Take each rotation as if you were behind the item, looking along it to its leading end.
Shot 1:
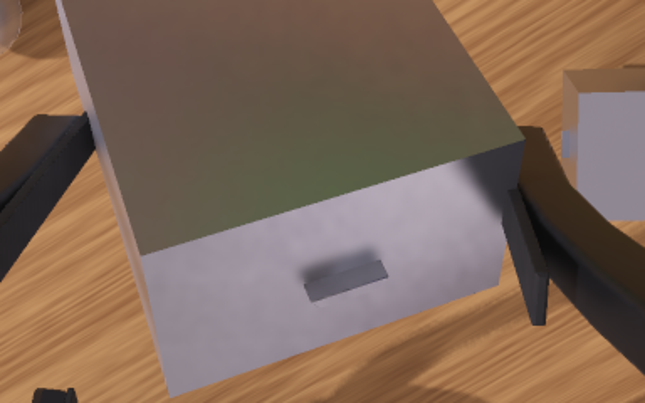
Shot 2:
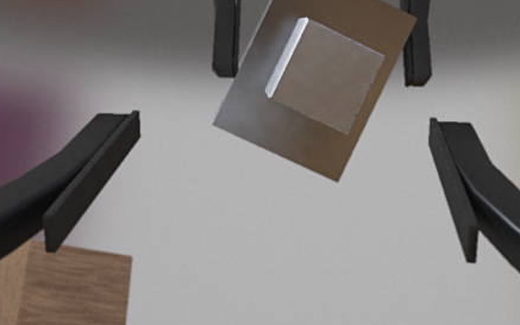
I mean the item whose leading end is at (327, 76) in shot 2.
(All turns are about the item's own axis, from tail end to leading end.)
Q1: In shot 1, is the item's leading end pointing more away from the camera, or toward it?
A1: away
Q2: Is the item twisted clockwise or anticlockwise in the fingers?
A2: anticlockwise
